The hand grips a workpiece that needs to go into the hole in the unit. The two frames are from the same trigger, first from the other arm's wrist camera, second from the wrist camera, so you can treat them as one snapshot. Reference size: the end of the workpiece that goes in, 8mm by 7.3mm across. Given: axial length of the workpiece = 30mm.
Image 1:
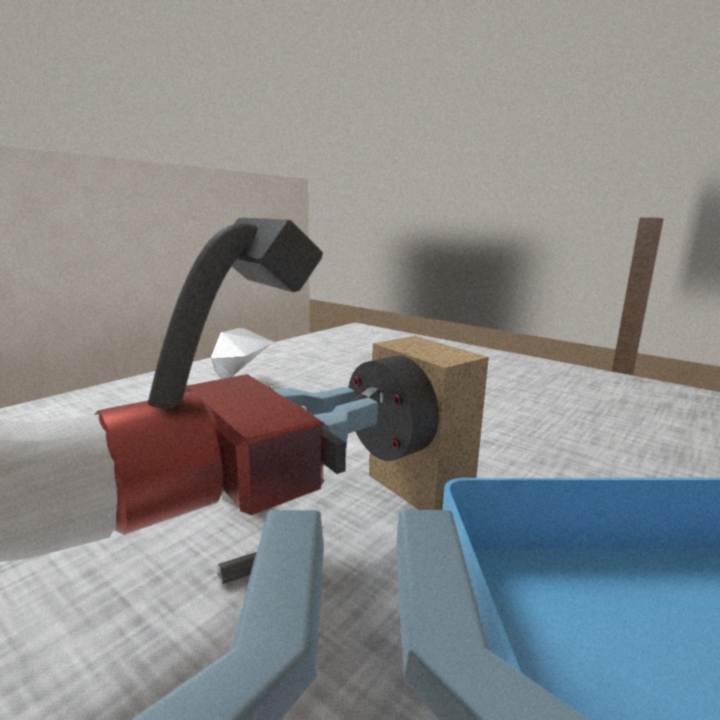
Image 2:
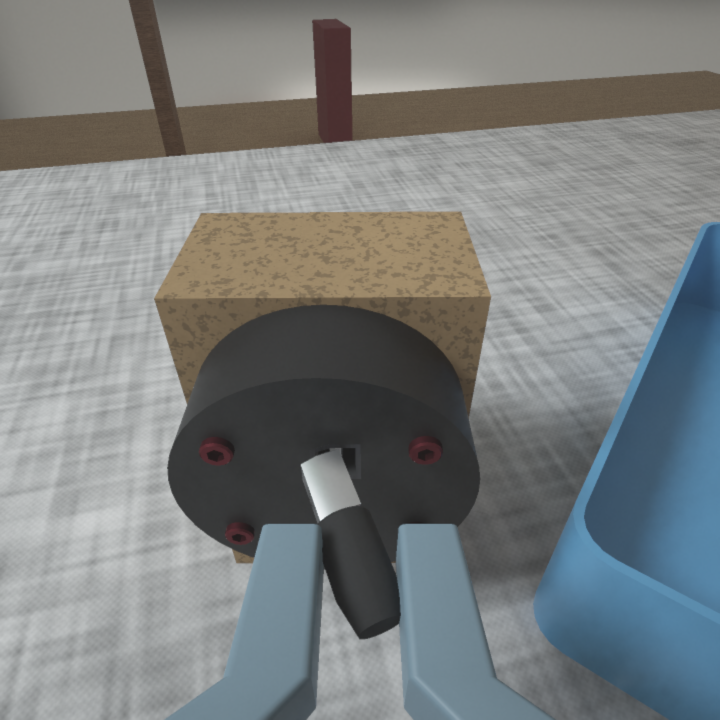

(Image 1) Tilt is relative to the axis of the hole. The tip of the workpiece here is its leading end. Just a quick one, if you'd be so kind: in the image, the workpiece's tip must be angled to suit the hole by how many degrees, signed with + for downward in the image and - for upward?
+16.8°
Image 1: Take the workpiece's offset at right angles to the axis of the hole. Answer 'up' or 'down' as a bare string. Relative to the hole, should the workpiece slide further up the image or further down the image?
down
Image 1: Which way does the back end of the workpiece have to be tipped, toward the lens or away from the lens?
Away from the lens
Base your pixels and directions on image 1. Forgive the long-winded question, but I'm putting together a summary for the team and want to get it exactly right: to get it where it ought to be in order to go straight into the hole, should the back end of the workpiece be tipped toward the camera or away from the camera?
Away
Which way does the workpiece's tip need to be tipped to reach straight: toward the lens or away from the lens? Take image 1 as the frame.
Toward the lens, by 15.5°.
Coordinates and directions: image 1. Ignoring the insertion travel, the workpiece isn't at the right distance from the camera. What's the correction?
Bring it closer to the camera.
